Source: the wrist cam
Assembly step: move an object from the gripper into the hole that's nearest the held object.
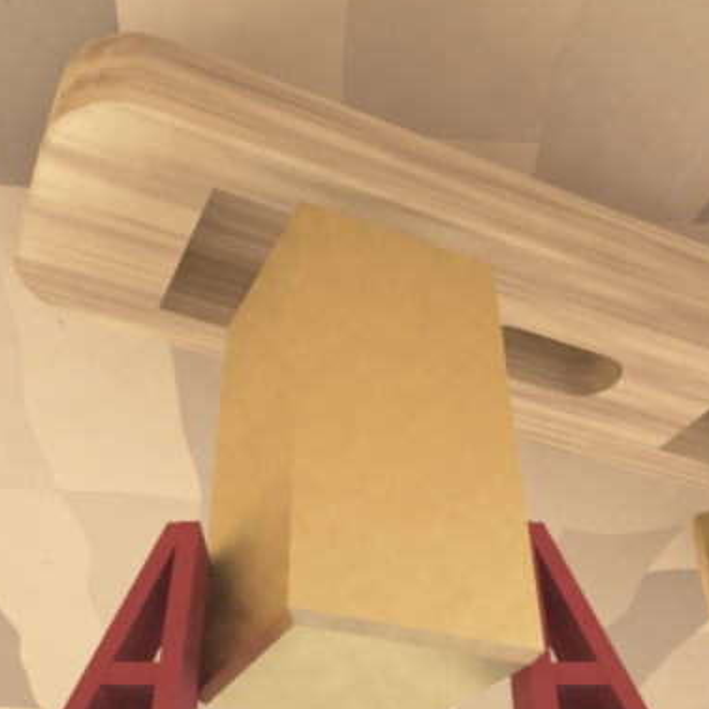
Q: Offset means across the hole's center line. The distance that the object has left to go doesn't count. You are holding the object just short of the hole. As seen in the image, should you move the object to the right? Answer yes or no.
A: No
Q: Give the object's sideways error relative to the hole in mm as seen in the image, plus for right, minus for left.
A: +8.4 mm
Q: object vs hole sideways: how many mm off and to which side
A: 8.4 mm, right
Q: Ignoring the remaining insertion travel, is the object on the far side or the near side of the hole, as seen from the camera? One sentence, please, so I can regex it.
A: It is on the near side.
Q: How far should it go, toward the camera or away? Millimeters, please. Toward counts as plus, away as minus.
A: -8.4 mm
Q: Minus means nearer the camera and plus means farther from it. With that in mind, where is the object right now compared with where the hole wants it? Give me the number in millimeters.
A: -8.4 mm
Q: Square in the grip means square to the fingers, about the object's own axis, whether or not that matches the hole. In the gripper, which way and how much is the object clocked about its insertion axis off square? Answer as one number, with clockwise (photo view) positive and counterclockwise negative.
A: 26°
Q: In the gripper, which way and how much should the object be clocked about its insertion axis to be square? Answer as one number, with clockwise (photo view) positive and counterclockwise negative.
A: -26°
